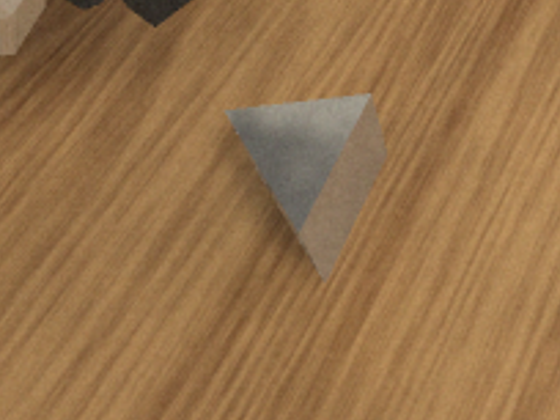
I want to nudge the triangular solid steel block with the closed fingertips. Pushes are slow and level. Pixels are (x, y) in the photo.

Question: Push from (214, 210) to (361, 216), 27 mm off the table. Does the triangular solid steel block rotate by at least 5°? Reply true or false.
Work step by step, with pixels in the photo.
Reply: In the photo, it goes mostly right.
The center of mass is at (311, 173). Projected to the push's height, it's at (304, 157).
The push's line passes below the center of mass.
Pushing right, below the center of mass, turns it counterclockwise.
Answer: true
